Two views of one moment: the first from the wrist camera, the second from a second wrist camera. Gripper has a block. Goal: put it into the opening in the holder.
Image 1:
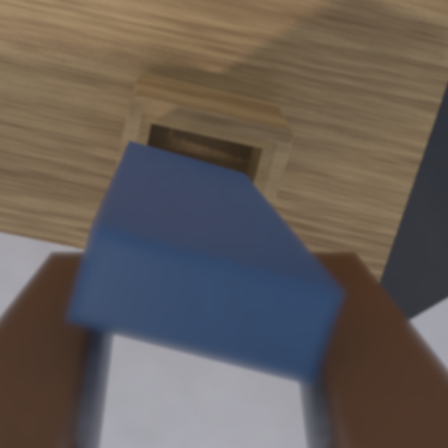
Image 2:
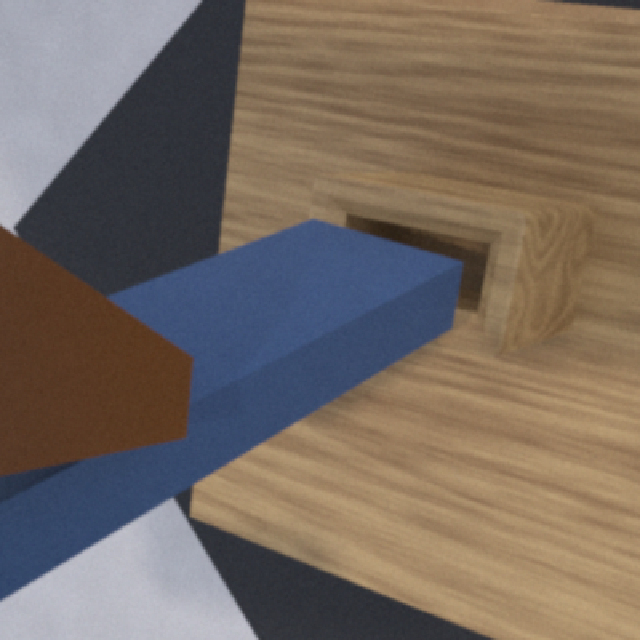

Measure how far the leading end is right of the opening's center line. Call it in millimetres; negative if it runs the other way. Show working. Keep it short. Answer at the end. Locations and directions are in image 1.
Leading end at (181, 179), opening at (202, 161)
Gap along the axis ≈ 11.5 mm
Pushed straight in, it lands at (181, 161)
Its miss has a component of 20.7 px left
Scale that way ≈ 5.54 px/mm
Offset = 20.7 / 5.54 = 3.7 mm
So: -3.7
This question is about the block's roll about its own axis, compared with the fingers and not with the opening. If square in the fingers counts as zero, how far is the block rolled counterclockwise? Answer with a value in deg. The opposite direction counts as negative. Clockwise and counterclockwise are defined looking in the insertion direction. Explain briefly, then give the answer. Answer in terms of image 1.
Across its leading end, its midline runs from (127, 164) to (233, 194)
Square in the fingers, that would run from (125, 179) to (235, 179)
So it's rolled about 16° clockwise
So: -16
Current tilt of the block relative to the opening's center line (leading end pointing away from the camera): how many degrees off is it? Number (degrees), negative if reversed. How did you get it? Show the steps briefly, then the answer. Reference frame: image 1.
If it were straight, the block would be seen about 17° from end-on
It's seen about 7° from end-on
Its rear end leans 17 - 7 = 10° toward the camera, so its leading end points away from the camera
So: 10
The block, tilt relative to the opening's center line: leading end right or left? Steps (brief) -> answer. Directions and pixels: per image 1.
Leading end at (181, 179)
50 mm back along its center line: (192, 238)
If it were straight, that would be at (176, 308)
The difference has a component of 16.9 px right
At about 9.14 px/mm, that's 16.9 / 9.14 = 1.8 mm
Its rear end leans asin(1.8 / 50) = 2° that way, so its leading end points left
So: left
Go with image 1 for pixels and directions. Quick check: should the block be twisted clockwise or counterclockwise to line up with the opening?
counterclockwise
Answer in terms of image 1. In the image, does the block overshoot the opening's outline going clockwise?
Yes.
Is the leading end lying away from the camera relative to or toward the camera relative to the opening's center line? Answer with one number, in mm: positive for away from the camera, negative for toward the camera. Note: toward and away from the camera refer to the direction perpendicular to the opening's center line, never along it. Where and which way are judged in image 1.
-0.1
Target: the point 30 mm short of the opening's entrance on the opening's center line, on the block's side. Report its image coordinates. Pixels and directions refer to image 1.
(205, 215)
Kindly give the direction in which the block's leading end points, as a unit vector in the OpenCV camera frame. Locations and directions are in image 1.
[-0.05, -0.22, 0.97]
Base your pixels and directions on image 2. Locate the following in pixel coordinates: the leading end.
(384, 270)
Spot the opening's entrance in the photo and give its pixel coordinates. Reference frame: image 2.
(403, 263)
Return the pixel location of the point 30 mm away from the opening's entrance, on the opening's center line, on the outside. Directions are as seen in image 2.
(269, 284)
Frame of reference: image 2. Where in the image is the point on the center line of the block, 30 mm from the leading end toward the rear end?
(229, 344)
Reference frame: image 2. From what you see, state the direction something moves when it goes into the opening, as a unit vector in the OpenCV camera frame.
[0.57, -0.21, 0.79]
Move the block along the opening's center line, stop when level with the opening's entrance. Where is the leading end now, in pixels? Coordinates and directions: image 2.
(429, 263)
